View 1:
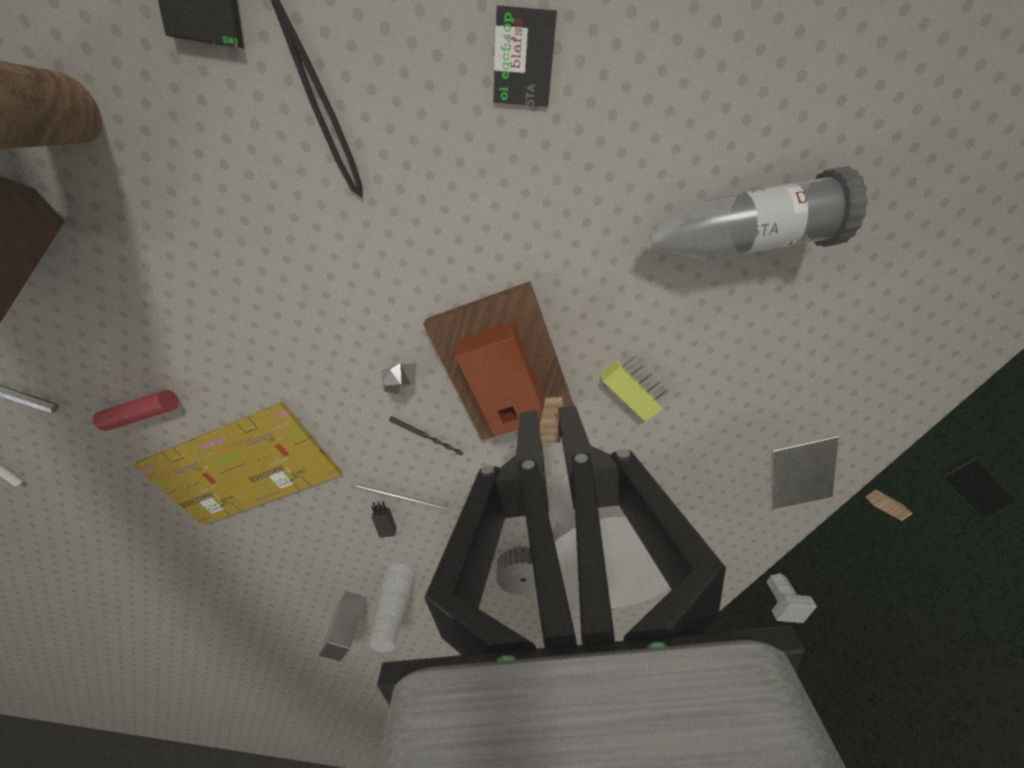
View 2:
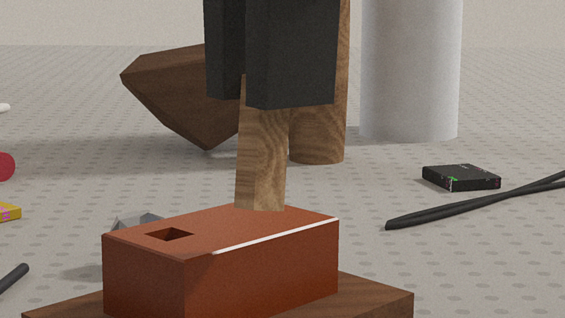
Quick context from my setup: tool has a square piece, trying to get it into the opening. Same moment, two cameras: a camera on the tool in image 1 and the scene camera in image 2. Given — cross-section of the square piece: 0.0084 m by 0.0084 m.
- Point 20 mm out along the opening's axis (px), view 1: (507, 437)
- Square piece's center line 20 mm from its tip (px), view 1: (551, 423)
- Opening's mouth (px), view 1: (507, 415)
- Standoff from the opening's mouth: 11 mm
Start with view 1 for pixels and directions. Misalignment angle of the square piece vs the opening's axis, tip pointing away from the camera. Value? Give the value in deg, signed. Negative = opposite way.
+8.8
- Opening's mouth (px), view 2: (169, 234)
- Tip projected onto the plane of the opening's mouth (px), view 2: (258, 253)
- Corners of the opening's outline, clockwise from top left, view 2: (143, 233), (171, 226), (195, 234), (166, 241)
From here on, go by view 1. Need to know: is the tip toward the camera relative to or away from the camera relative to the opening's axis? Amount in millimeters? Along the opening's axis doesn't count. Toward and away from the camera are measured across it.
Toward, 11 mm
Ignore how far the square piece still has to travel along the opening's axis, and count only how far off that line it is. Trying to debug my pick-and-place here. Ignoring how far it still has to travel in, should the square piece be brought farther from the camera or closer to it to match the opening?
Farther
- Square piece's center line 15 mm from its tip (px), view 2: (262, 144)
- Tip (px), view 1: (554, 405)
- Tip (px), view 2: (258, 209)
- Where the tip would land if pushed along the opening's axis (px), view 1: (552, 393)
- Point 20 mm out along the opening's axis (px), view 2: (168, 155)
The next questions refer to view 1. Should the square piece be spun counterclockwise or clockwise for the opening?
Counterclockwise
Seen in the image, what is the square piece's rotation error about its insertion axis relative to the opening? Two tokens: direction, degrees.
clockwise 11.4
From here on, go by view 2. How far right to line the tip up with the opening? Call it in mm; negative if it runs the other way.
-21
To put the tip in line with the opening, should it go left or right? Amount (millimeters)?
Left, 21 mm
